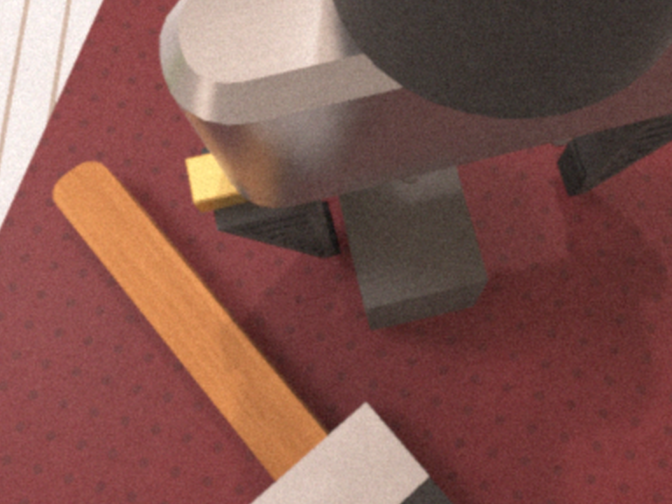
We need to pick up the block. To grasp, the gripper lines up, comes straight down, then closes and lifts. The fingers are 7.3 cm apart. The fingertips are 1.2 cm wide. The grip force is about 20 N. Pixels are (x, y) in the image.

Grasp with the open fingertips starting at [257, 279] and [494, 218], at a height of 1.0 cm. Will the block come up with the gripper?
Yes
